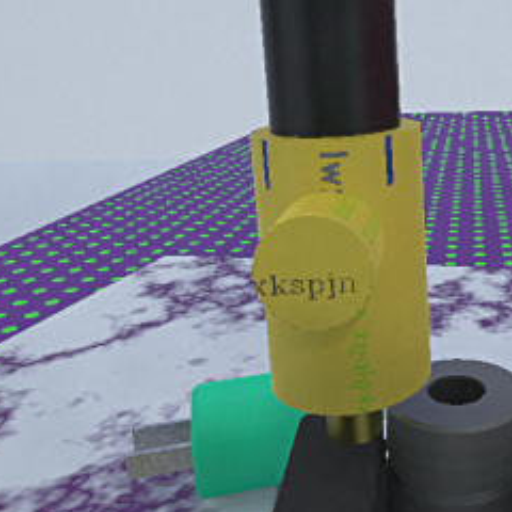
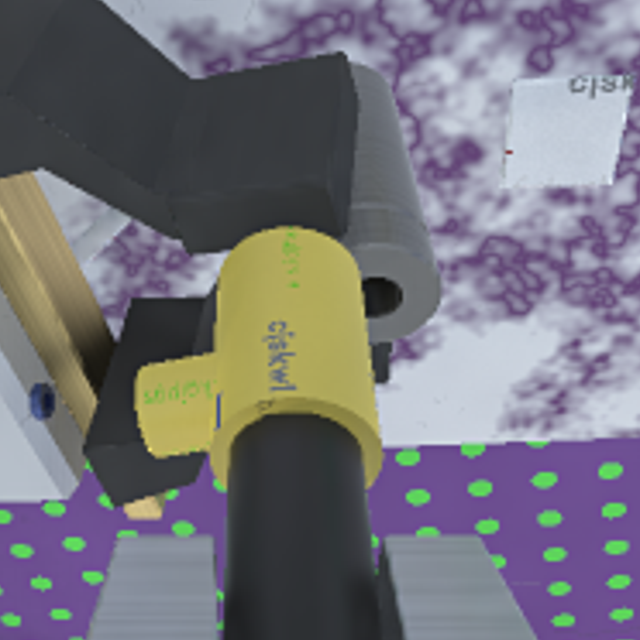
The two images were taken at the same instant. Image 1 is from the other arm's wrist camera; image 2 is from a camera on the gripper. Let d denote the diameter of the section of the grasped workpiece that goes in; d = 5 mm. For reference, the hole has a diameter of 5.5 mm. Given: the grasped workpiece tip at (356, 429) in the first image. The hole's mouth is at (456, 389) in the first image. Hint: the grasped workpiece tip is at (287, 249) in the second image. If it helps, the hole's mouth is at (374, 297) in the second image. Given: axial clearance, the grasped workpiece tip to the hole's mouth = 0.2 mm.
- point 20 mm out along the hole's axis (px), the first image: (453, 193)
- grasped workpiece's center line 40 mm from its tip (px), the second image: (300, 602)
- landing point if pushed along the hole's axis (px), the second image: (287, 248)
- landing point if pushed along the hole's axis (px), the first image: (356, 431)
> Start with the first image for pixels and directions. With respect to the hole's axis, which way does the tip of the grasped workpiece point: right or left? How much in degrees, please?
right, 1°
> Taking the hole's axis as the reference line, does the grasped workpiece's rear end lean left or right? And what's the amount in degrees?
left, 1°
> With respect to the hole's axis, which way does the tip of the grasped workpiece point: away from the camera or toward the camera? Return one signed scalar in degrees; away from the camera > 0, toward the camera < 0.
1
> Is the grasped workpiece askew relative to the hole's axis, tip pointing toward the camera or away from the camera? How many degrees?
away, 1°
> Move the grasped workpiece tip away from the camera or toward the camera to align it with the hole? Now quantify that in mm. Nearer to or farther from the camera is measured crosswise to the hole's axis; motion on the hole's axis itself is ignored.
away, 7 mm
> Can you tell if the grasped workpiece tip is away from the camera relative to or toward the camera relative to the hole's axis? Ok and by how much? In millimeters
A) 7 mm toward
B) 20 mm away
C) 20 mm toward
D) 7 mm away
A
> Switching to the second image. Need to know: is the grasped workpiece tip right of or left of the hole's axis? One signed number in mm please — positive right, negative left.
-8
